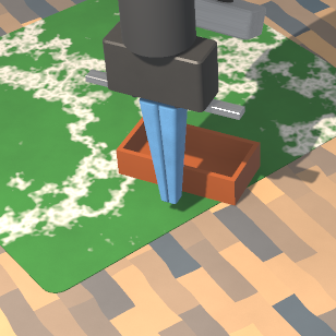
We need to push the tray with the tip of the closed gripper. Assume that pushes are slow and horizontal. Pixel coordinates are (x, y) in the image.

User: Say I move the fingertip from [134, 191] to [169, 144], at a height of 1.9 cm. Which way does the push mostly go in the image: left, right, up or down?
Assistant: up

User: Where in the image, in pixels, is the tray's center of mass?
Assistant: [189, 161]

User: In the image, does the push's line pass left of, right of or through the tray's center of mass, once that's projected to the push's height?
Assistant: Left of it

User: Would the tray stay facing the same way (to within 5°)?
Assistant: No
